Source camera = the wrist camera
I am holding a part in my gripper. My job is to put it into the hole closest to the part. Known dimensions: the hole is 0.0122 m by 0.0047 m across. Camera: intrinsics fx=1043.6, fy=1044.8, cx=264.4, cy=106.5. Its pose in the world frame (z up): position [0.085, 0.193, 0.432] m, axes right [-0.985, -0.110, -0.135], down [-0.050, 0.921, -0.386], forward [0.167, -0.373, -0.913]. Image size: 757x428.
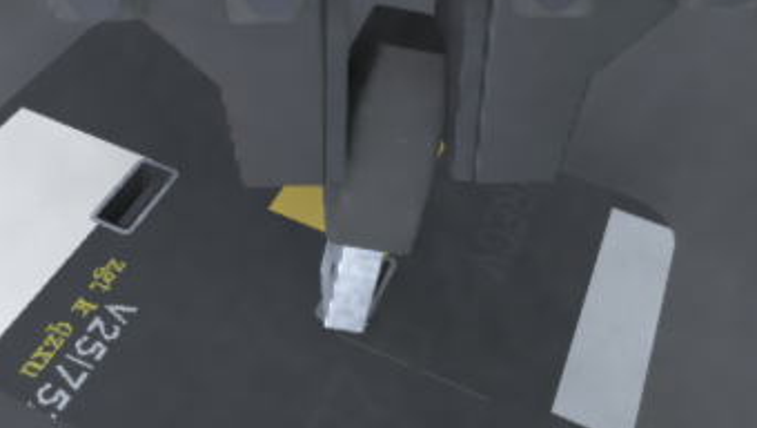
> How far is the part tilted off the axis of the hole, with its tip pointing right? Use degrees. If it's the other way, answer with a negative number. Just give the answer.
-2
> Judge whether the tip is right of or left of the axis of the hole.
Left
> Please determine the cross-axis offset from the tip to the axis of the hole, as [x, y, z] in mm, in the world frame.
[-1.9, -4.2, -2.7]
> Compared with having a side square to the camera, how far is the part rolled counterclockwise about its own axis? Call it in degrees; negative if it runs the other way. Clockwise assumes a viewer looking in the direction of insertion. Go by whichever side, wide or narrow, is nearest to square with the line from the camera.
11
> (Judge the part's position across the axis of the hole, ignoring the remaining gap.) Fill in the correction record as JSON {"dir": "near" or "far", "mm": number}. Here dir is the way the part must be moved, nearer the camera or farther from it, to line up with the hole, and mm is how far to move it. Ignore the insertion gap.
{"dir": "far", "mm": 5.1}
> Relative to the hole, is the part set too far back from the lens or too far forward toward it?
Too far forward toward the lens, 5.1 mm.
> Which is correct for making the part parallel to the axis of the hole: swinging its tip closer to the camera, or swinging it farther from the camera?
Farther
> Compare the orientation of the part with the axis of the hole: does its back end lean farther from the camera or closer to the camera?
Farther
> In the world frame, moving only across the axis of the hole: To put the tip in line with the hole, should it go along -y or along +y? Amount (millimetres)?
4.2 mm -y
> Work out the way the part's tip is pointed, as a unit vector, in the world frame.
[0.20, 0.69, -0.70]
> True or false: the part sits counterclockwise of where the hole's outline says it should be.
True.
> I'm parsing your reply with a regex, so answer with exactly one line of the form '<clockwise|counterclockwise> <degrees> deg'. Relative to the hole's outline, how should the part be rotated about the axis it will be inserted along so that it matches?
clockwise 22 deg
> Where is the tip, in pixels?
[340, 299]
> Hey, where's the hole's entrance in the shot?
[357, 287]
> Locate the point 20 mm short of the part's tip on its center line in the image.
[379, 148]
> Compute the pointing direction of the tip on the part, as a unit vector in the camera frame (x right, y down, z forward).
[-0.18, 0.89, 0.41]
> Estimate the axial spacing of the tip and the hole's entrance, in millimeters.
2.9
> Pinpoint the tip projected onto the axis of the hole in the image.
[360, 271]
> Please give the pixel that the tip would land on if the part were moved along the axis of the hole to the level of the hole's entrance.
[337, 316]
